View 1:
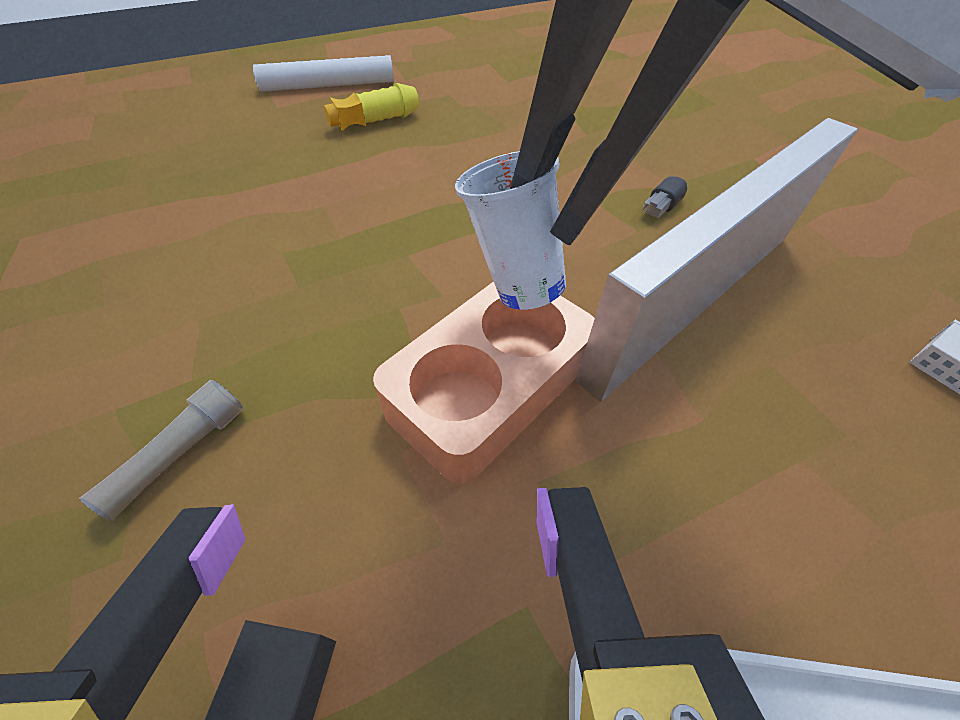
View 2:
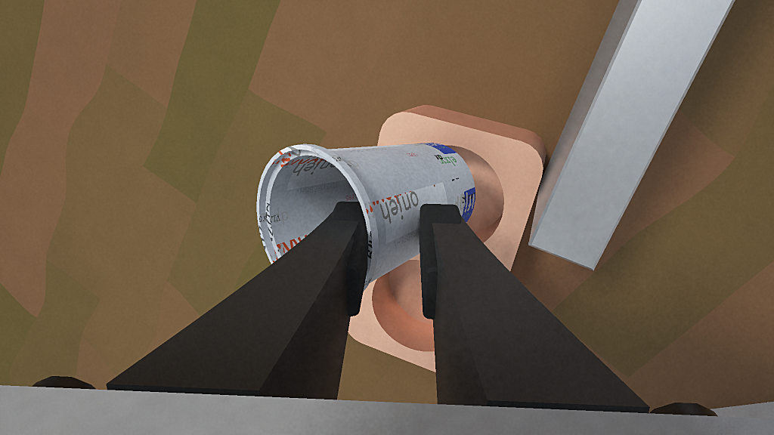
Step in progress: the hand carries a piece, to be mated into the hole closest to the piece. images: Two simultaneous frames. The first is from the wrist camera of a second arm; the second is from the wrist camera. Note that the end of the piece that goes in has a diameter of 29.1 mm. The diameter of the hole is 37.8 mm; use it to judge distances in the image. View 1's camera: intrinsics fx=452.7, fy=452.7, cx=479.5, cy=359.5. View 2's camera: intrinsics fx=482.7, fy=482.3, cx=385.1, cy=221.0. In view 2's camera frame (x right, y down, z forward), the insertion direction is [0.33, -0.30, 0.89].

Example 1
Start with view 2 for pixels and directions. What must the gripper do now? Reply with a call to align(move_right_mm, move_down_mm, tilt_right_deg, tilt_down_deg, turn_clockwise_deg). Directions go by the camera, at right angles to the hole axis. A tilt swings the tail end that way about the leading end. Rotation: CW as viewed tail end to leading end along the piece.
align(1.3, 7.3, 20, 2, 0)
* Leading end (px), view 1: (532, 288)
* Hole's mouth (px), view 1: (523, 323)
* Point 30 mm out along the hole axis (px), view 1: (530, 273)
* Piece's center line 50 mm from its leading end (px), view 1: (506, 174)
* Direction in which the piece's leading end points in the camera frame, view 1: [0.26, 0.73, 0.63]
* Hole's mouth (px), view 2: (447, 200)
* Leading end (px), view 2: (433, 190)
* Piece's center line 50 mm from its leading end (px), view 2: (312, 227)
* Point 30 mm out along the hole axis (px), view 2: (423, 228)
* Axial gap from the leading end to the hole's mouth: 14.8 mm
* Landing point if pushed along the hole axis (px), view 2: (444, 179)
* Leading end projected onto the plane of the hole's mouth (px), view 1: (528, 312)

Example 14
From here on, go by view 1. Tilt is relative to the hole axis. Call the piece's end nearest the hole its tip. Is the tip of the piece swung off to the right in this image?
Yes.

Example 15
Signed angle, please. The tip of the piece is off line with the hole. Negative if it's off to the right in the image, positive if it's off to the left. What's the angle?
-17°
